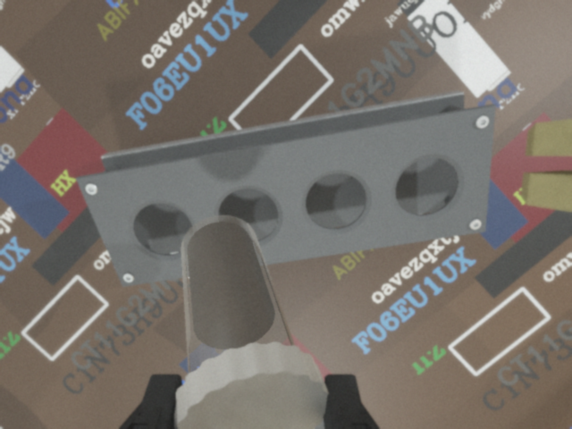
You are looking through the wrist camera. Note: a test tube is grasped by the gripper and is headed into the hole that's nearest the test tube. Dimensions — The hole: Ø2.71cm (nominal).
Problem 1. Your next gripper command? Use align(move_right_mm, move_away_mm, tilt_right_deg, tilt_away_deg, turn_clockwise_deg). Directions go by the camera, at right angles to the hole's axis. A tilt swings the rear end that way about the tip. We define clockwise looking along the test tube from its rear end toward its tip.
align(8.8, 8.5, -15, -4, 0)
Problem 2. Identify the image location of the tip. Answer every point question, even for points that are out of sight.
[219, 245]
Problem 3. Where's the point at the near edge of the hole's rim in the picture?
[253, 190]
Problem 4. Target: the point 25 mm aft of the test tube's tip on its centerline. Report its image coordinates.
[230, 298]
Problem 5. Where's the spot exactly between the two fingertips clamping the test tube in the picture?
[253, 391]
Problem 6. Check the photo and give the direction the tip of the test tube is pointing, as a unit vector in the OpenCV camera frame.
[-0.24, -0.52, 0.82]
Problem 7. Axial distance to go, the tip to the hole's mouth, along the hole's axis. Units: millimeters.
42 mm
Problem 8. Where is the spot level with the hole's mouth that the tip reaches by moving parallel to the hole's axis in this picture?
[231, 197]
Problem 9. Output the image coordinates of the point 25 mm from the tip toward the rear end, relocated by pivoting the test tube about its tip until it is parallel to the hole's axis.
[208, 291]
